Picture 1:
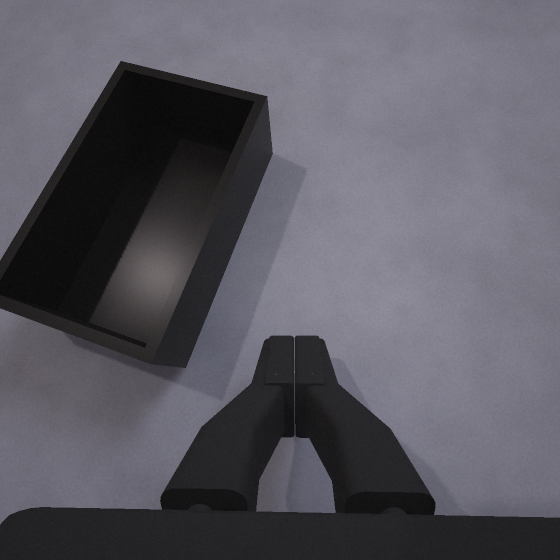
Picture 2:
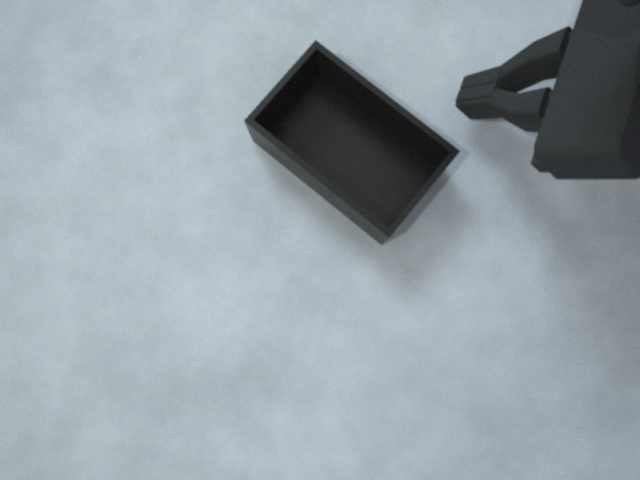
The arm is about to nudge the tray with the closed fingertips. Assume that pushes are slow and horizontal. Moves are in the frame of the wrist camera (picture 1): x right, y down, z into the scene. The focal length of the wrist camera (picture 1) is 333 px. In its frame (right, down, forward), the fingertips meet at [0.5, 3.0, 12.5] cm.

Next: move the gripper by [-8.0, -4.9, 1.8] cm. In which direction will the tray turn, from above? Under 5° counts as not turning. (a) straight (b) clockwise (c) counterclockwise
b

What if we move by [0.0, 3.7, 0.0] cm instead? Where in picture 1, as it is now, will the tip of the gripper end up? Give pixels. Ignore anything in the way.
[294, 459]
